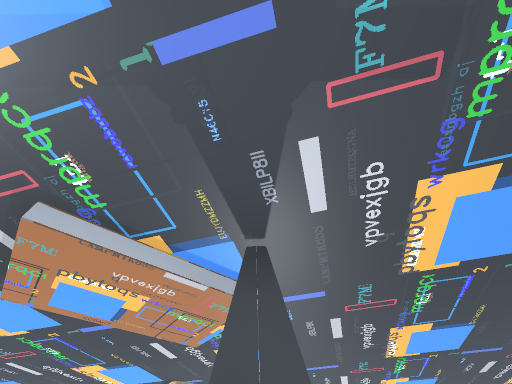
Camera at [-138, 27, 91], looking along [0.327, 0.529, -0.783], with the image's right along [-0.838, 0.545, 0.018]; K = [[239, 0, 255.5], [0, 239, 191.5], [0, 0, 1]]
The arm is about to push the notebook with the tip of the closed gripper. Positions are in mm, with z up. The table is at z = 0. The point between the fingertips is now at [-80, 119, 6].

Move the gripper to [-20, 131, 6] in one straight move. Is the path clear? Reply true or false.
false

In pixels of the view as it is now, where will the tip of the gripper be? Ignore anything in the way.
[191, 290]

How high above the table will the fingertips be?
6 mm
